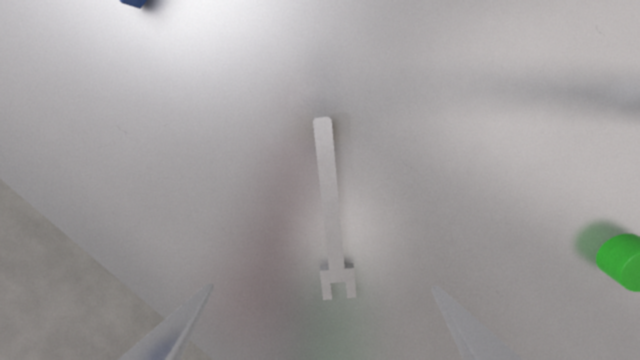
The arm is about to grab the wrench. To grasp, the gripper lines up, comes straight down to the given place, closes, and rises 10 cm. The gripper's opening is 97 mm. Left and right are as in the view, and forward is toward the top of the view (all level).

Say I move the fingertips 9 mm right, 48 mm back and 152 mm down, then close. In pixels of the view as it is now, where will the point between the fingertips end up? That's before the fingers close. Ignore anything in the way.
[332, 224]

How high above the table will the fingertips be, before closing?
2 mm

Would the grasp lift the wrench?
Yes
